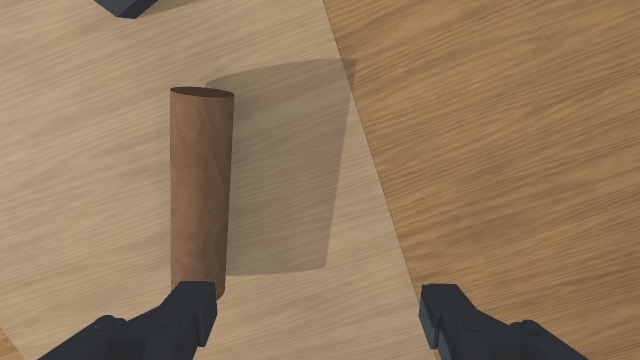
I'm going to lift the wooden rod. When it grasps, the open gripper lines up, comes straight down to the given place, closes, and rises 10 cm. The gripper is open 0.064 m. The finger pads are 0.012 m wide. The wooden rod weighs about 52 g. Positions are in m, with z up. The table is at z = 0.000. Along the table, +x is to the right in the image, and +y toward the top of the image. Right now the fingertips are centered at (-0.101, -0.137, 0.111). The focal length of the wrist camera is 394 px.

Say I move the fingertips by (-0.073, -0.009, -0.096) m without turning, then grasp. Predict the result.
It's held firmly, and lifts cleanly.

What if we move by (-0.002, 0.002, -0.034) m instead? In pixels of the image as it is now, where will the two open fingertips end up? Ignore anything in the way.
(232, 241) and (394, 242)

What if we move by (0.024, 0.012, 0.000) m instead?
(293, 264) and (503, 267)
